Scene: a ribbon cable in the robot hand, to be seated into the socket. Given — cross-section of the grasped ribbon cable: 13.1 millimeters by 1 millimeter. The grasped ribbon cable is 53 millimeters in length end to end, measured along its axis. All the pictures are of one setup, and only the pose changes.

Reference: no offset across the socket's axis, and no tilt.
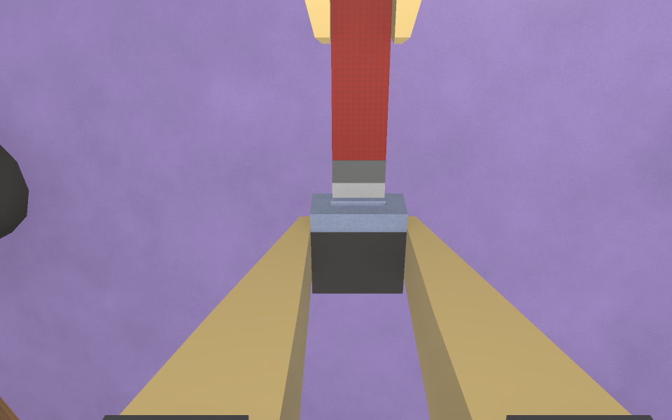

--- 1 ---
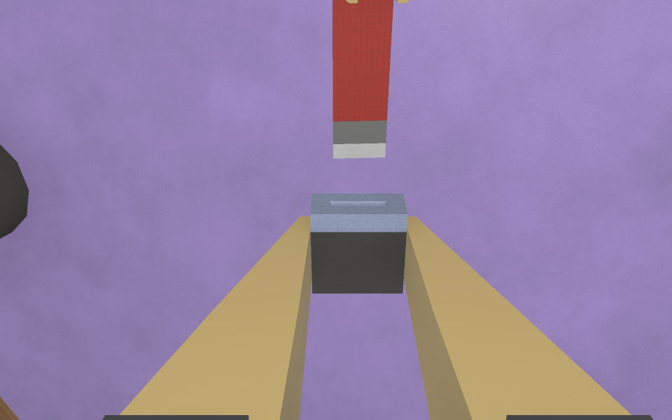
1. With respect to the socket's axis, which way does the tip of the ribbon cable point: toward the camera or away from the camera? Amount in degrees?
Away, 6°
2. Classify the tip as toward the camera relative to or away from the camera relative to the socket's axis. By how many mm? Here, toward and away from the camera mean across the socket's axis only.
Away, 4.9 mm

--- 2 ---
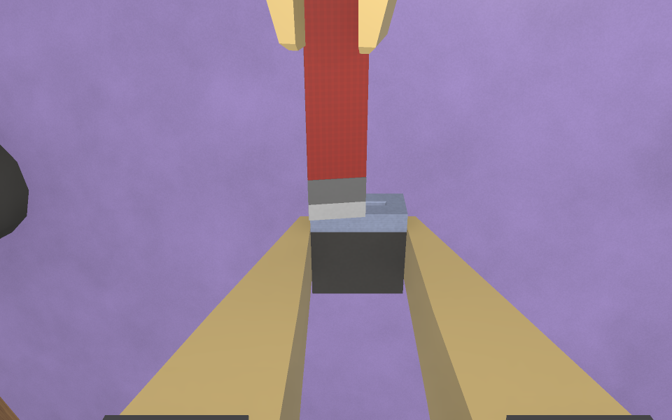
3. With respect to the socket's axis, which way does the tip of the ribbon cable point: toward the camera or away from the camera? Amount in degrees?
0°
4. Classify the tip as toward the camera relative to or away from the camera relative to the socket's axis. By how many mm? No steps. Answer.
Toward, 12.7 mm

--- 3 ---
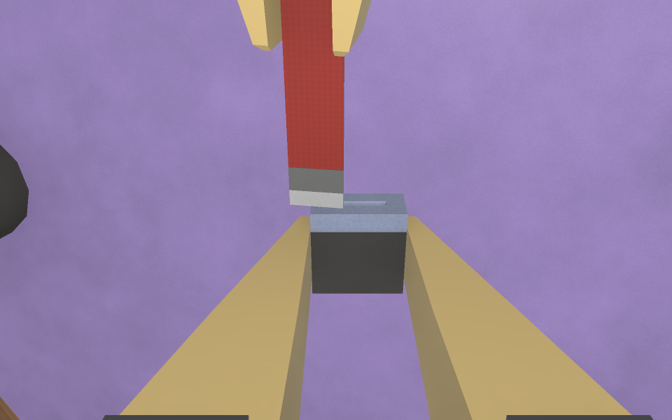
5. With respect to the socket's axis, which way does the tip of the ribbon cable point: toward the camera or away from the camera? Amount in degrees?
Away, 2°
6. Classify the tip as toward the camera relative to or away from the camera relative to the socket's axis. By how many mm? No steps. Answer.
Toward, 4.9 mm

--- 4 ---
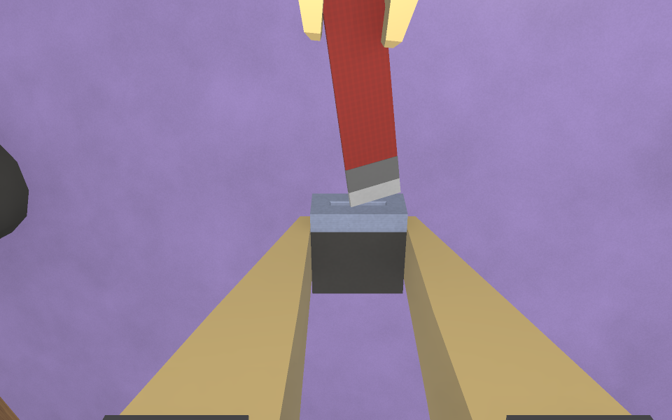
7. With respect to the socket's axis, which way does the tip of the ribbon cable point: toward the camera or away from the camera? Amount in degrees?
Away, 6°
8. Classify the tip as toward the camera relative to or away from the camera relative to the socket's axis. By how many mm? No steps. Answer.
Toward, 3.8 mm

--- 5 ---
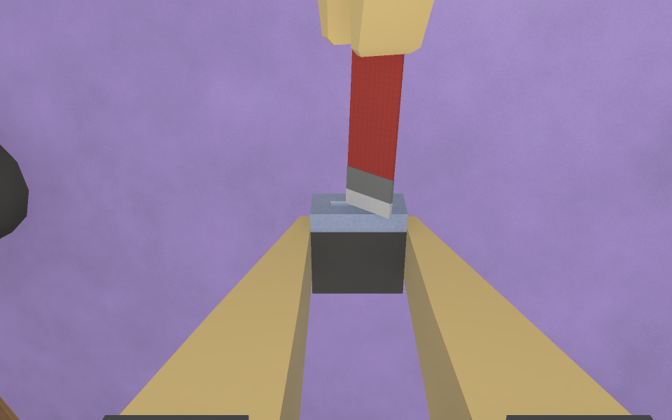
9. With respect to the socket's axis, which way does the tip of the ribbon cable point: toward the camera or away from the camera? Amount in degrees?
0°
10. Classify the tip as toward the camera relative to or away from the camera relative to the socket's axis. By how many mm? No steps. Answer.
Toward, 4.2 mm

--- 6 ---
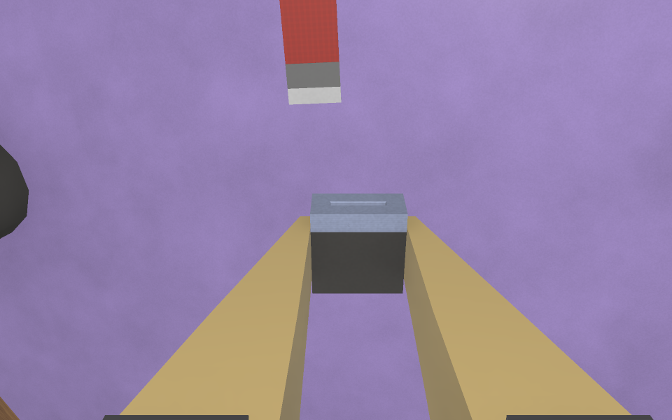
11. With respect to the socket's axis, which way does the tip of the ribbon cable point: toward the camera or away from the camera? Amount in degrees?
0°
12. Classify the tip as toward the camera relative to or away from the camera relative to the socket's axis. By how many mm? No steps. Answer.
Away, 10.6 mm

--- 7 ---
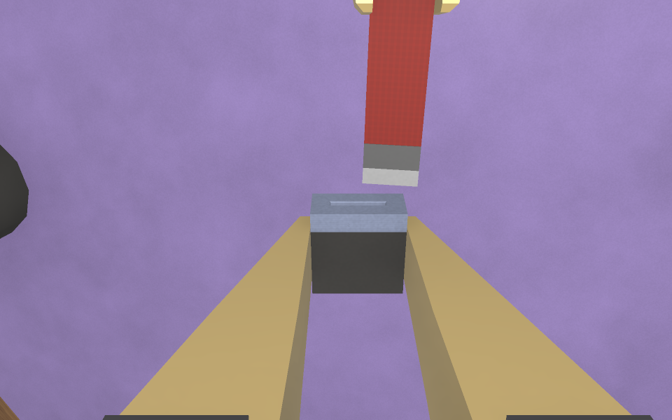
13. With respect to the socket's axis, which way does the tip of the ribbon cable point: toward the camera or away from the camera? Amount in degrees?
0°
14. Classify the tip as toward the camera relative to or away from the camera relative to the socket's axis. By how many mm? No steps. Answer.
Toward, 4.6 mm
